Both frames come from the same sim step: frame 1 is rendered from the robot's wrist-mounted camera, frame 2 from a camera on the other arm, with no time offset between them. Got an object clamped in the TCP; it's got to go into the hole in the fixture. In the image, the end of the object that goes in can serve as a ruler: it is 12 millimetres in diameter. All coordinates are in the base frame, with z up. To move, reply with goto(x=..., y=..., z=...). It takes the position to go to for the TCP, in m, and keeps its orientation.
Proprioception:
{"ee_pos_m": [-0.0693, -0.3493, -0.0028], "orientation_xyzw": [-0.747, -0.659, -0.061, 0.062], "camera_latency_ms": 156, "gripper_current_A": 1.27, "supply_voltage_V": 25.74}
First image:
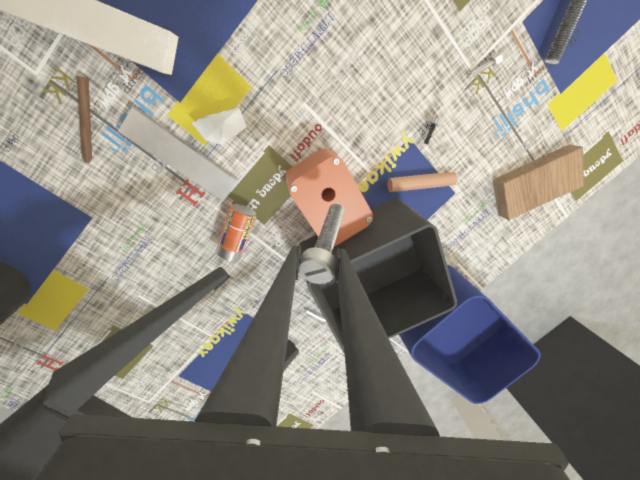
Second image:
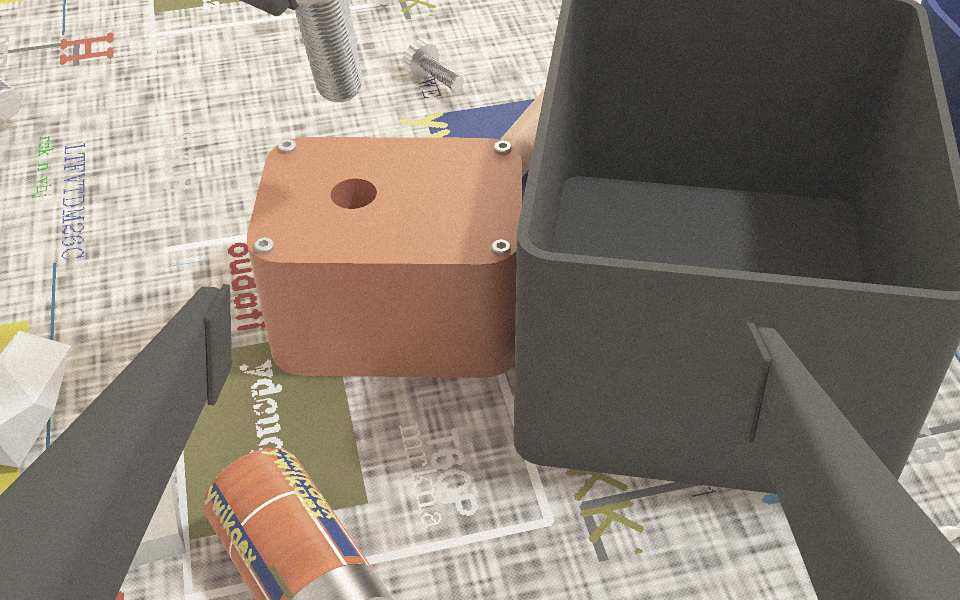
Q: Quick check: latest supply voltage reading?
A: 25.74 V
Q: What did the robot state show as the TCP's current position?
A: [-0.0693, -0.3493, -0.0028]
